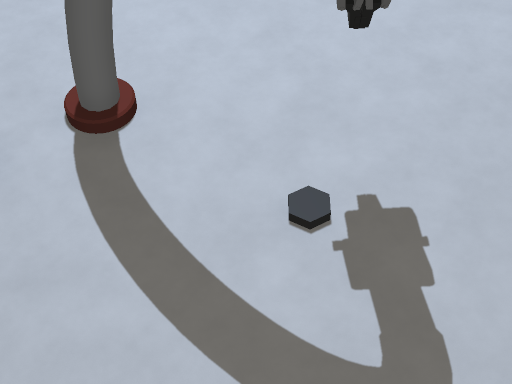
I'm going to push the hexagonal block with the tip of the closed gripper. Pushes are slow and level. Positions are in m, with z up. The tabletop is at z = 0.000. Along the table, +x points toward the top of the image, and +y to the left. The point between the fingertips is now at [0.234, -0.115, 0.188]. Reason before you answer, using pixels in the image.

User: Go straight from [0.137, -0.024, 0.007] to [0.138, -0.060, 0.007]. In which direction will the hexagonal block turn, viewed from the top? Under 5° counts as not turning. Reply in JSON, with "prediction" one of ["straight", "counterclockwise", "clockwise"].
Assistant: Center of mass: [309, 207]
Path: [270, 208] to [303, 206]
Looking along the push, its line passes 0.001 m left of the center of mass.
That leaves almost no lever to turn it.
Answer: {"prediction": "straight"}
